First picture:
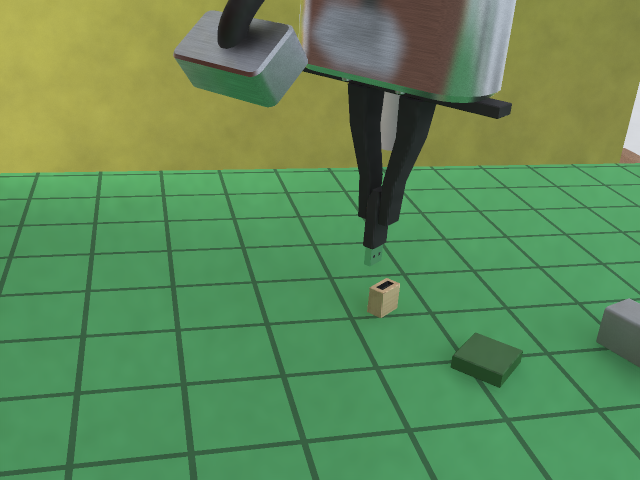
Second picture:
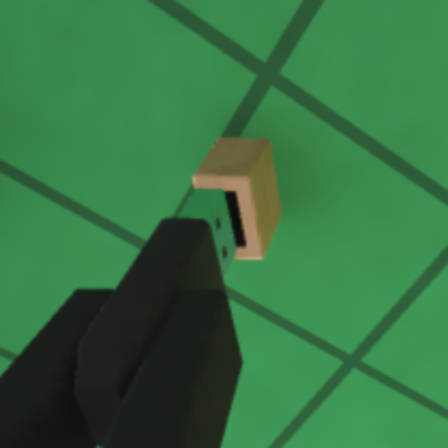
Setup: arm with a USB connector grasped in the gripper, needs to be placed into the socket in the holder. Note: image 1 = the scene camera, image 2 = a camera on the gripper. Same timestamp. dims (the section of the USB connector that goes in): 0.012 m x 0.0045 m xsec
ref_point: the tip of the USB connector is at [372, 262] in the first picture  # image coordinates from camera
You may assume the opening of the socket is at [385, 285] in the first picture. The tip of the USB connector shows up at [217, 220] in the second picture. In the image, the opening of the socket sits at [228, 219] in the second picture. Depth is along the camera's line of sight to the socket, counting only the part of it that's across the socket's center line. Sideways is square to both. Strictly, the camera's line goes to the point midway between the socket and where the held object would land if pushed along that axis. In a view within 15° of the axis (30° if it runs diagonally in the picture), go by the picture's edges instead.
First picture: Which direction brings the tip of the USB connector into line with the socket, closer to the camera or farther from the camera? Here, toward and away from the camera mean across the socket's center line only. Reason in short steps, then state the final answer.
The first picture: tip at [372, 262], socket at [385, 285]
The second picture: tip at [217, 220], socket at [228, 219]
Let g be the gap along the axis, d the offset away from the first picture's camera, and s the offset to the right in the first picture
s ≈ -9.0 mm
In the first picture it looks 12.5 mm out along the axis: 0.88 g + 0.47 d + 0.01 s = 12.5
In the second picture it looks -1.6 mm across the axis (right is positive): 0.91 d - 0.42 s = -1.6
Solving: g = 17.5 mm, d = -5.9 mm
So: farther

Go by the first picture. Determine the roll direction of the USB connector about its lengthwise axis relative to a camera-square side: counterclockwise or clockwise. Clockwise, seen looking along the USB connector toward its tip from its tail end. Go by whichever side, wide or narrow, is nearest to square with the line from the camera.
clockwise

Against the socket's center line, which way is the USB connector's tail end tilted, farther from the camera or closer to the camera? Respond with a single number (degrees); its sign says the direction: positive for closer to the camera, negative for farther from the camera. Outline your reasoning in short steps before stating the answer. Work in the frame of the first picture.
Tip at [372, 262]
30 mm back along its center line: [377, 215]
If it were straight, that would be at [377, 215]
The difference has a component of 0.0 px farther from the camera
At about 0.67 px/mm, that's 0.0 / 0.67 = 0.0 mm
Its tail end leans asin(0.0 / 30) = 0° that way
So: 0
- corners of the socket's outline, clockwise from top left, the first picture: [375, 287], [387, 280], [394, 283], [382, 290]
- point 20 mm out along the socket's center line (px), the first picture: [388, 255]
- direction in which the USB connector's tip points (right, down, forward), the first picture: [-0.07, 0.90, 0.42]
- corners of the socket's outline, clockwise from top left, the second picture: [209, 190], [236, 190], [247, 247], [221, 247]
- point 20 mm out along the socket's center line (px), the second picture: [198, 278]
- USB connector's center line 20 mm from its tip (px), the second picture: [179, 289]
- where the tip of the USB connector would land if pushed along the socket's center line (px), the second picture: [243, 173]
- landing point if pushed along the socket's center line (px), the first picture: [369, 288]
